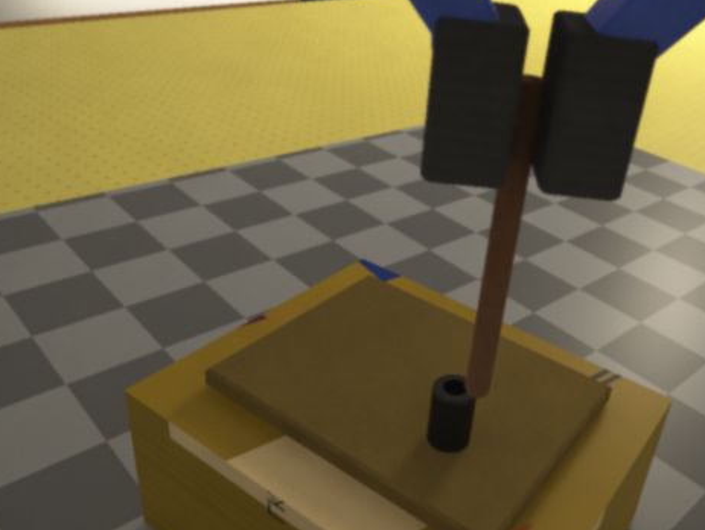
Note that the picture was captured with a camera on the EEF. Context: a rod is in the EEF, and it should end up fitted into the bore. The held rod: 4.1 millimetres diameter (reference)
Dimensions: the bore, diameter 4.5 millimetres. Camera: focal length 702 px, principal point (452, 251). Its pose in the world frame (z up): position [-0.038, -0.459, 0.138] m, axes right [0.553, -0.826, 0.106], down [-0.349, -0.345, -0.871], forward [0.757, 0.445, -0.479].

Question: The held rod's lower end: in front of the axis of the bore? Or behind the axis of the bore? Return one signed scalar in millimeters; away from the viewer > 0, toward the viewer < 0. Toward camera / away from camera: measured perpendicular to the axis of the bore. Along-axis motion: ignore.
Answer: -10.2
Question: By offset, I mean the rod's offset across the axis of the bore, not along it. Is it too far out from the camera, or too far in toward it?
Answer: Too far in toward the camera, 10.2 mm.
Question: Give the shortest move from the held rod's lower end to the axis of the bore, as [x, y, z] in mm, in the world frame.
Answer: [7.4, 8.0, 0.0]
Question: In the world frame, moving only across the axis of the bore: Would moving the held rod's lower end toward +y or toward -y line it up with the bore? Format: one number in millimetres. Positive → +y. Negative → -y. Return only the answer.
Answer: +8.0
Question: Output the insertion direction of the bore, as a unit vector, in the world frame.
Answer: [0.00, 0.00, -1.00]
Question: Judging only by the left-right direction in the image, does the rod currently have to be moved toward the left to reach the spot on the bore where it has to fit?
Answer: Yes
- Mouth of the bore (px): (455, 387)
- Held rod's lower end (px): (476, 394)
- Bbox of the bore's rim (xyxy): [442, 379, 467, 395]
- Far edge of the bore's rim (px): (456, 379)
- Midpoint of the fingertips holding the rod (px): (516, 169)
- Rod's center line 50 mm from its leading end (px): (527, 95)
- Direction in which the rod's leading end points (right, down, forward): [-0.12, 0.87, 0.49]
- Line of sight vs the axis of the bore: 51°
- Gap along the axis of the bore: 7.6 mm
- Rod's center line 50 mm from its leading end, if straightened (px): (523, 94)
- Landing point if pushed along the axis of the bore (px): (470, 429)
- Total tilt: 1°
